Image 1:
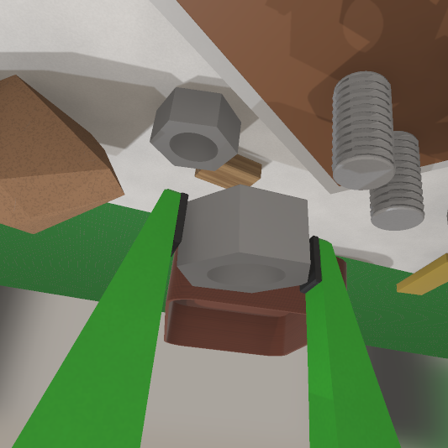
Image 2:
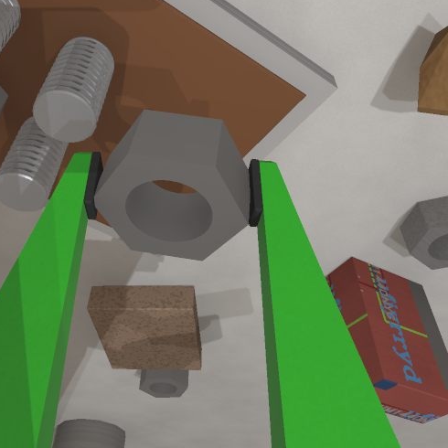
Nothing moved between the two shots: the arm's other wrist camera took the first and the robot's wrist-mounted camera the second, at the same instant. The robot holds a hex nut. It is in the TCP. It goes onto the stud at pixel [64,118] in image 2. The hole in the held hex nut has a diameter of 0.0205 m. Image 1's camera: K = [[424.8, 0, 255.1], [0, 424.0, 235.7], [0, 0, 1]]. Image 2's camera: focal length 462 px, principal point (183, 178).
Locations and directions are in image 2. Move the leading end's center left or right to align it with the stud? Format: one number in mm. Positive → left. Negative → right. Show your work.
Leading end at (179, 165), stud at (64, 118)
Gap along the axis ≈ 22.9 mm
Pushed straight on, it lands at (184, 113)
Its miss has a component of 115.3 px right
Scale that way ≈ 3.4 px/mm
Offset = 115.3 / 3.4 = 33.9 mm
Final answer: 33.9

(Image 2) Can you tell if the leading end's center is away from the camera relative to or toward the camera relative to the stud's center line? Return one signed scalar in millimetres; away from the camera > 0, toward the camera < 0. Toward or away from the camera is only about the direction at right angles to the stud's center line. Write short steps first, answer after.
Image 2: leading end at (179, 165), stud at (64, 118)
Image 1: leading end at (246, 215), stud at (363, 175)
Let g be the gap along the axis, d the offset away from image 2's camera, and s the offset to the right in image 2
s ≈ 33.9 mm
In image 2 it looks -0.5 mm out along the axis: 0.64 g + 0.76 d - 0.14 s = -0.5
In image 1 it looks 9.2 mm out along the axis: 0.85 g - 0.32 d - 0.43 s = 9.2
Solving: g = 22.8 mm, d = -13.6 mm
Final answer: -13.6

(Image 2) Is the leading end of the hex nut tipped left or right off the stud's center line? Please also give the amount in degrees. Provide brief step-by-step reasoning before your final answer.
Leading end at (179, 165)
10 mm back along its center line: (173, 191)
If it were straight, that would be at (177, 192)
The difference has a component of 3.7 px left
At about 4.09 px/mm, that's 3.7 / 4.09 = 0.9 mm
Its tail end leans asin(0.9 / 10) = 5° that way, so its leading end points right
Final answer: Right, 5°
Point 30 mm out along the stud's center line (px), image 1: (365, 264)
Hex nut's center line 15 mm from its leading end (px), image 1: (246, 268)
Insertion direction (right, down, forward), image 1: [0.08, -0.91, 0.41]
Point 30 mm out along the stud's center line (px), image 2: (35, 188)
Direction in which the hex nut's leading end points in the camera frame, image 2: [0.15, -0.67, 0.73]
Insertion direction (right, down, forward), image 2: [0.05, -0.68, 0.73]
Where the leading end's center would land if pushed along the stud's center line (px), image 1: (254, 147)

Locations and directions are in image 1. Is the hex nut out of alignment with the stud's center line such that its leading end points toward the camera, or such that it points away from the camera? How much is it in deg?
Toward, 3°

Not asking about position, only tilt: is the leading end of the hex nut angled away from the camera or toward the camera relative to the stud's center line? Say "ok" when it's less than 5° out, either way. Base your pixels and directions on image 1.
ok
